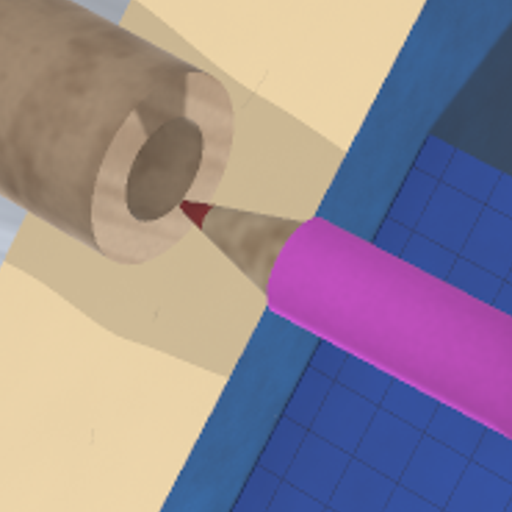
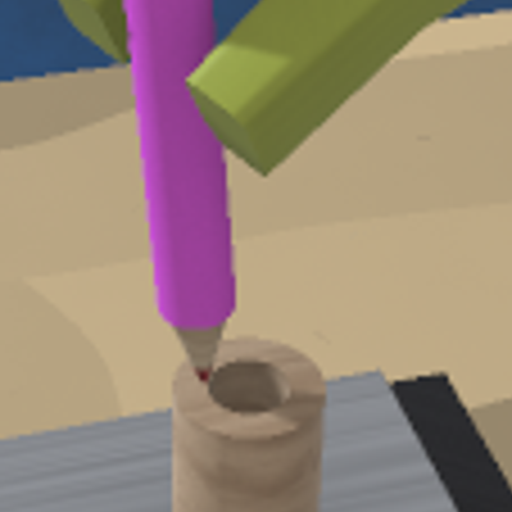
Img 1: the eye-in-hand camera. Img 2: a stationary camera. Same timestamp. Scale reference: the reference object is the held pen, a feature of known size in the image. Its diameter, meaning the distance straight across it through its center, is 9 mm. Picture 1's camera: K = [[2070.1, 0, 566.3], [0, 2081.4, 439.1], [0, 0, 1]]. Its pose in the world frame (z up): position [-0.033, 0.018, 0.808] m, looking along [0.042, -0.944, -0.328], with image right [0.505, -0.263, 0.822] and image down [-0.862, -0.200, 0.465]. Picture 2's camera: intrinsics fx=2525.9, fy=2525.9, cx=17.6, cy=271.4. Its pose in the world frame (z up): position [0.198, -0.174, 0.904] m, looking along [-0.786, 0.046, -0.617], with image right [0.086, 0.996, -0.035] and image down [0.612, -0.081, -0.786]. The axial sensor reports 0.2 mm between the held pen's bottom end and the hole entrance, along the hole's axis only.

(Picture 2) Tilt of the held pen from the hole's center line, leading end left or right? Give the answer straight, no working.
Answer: right
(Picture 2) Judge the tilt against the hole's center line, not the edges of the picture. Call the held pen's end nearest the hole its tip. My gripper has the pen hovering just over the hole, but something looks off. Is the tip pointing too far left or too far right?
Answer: Too far right.
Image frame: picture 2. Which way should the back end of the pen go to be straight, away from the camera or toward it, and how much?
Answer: Away from the camera, 3 degrees.
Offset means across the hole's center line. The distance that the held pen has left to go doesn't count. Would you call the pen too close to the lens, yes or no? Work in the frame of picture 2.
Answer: No
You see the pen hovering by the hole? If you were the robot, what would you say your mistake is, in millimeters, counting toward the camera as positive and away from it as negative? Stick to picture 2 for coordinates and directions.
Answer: -1 mm
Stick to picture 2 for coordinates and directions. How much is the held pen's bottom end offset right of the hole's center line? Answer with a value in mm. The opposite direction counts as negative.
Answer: -5
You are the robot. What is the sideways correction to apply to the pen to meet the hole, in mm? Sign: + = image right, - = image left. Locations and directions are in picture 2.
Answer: +5 mm
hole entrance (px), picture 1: [165, 169]
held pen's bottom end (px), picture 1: [183, 204]
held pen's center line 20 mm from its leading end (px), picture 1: [374, 305]
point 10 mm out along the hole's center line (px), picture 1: [255, 220]
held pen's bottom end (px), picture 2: [204, 380]
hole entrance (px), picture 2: [249, 386]
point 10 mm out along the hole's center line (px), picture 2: [250, 320]
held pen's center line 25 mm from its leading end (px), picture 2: [188, 215]
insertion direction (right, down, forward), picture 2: [0.04, 0.79, 0.62]
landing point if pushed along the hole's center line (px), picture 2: [204, 381]
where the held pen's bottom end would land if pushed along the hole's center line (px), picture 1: [181, 203]
